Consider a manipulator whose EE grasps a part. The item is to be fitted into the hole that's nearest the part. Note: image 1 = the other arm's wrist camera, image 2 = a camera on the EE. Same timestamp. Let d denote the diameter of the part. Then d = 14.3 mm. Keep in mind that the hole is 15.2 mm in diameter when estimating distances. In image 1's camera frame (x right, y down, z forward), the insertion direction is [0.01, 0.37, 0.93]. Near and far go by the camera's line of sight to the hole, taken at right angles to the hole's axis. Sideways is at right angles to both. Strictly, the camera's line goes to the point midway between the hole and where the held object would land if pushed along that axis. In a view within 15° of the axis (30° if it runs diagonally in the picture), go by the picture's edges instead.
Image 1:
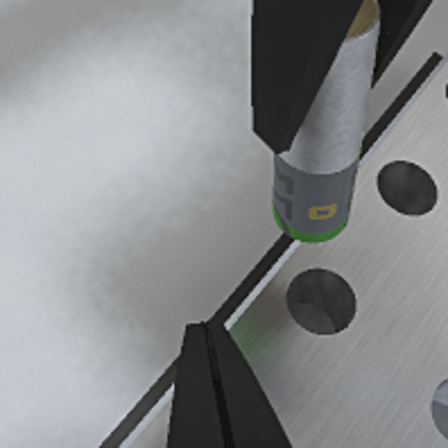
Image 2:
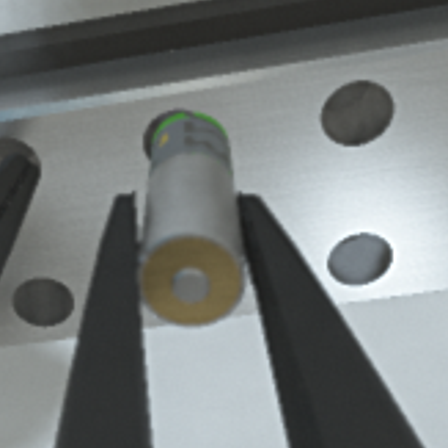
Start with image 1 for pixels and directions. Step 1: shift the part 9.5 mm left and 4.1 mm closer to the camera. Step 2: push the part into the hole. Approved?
Not yet. That move goes the wrong way. Tilt the part's back end 9° right, pivoting on its tip. Move the part 9.5 mm right and 4.1 mm closer to the camera. Then guide it straight in.
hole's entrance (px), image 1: [321, 301]
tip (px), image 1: [311, 211]
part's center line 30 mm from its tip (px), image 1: [320, 103]
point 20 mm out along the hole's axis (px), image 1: [346, 256]
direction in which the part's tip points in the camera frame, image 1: [0.16, 0.41, 0.90]
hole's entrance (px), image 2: [177, 141]
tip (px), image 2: [190, 148]
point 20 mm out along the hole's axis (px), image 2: [184, 190]
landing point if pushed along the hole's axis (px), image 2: [182, 97]
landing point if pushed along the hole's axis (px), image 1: [288, 265]
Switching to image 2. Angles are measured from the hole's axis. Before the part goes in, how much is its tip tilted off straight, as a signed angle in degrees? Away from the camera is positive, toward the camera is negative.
+8°
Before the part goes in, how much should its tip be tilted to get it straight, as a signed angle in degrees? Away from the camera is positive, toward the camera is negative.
-8°
